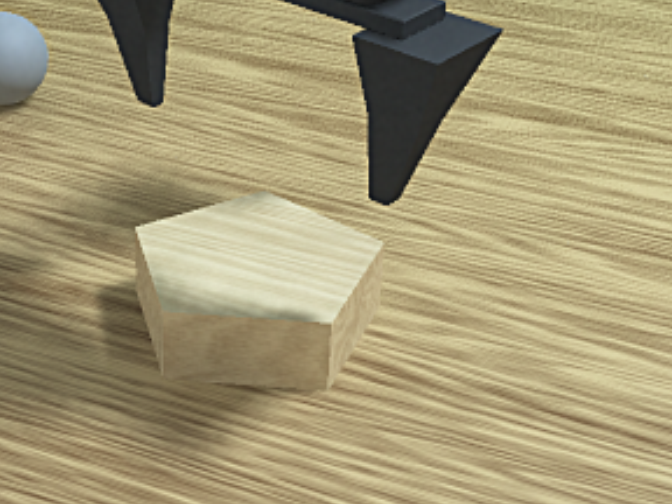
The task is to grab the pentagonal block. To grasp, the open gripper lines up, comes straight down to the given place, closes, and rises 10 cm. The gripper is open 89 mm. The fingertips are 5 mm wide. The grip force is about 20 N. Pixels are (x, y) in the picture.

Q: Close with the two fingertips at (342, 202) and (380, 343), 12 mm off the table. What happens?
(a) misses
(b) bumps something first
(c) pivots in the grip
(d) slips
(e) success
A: d
